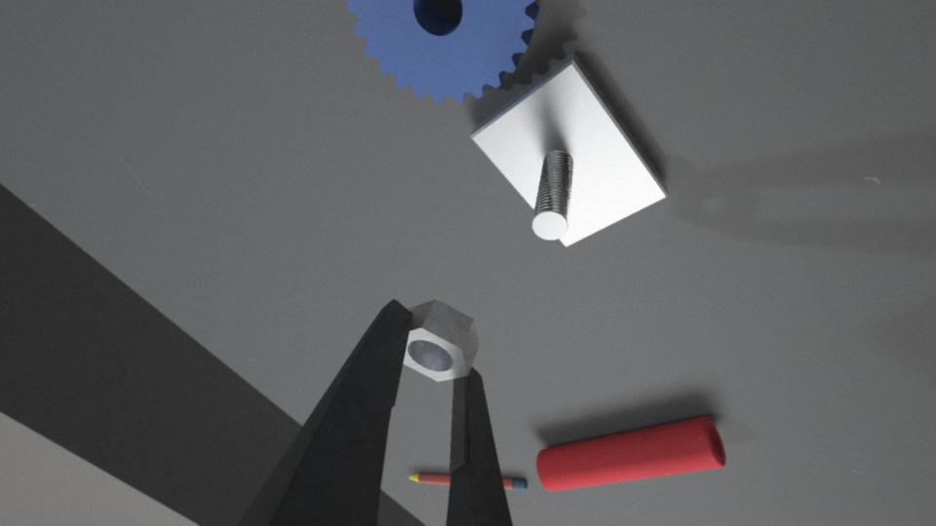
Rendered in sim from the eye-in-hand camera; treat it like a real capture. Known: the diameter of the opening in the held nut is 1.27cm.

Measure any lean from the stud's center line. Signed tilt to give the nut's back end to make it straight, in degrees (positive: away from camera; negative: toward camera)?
-2.8°
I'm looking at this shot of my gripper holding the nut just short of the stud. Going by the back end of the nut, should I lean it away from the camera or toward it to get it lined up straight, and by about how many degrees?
Toward the camera, 2.8°
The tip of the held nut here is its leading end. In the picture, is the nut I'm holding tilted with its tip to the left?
No
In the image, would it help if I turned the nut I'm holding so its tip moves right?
No
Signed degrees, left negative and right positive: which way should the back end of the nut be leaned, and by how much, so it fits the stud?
+5.9°
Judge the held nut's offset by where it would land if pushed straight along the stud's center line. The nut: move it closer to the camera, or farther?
Closer
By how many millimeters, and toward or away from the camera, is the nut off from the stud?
11.7 mm away from the camera.
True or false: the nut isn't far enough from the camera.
False
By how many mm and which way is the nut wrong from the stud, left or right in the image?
23.3 mm left
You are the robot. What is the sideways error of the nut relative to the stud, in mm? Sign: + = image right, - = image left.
-23.3 mm
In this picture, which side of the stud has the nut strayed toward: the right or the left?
It has strayed toward the left.
